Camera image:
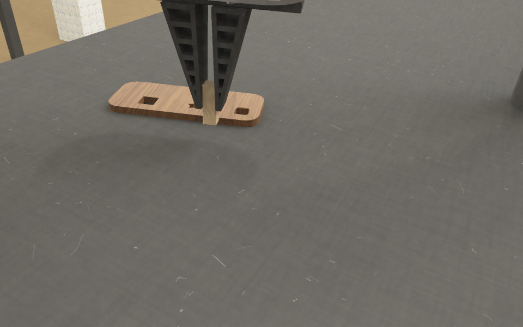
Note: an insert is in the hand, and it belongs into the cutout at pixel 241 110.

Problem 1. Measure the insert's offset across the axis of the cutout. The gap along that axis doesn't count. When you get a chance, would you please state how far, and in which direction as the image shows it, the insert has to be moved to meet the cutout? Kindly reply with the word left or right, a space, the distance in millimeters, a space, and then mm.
right 22.0 mm
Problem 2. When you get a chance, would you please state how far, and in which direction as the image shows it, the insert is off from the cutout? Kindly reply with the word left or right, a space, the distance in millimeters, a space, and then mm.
left 22.0 mm
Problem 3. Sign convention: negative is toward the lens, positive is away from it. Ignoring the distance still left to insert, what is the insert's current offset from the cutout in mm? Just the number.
-37.1
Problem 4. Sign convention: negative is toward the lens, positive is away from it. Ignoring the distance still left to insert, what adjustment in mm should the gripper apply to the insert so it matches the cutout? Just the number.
37.1
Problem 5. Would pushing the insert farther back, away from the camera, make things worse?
No
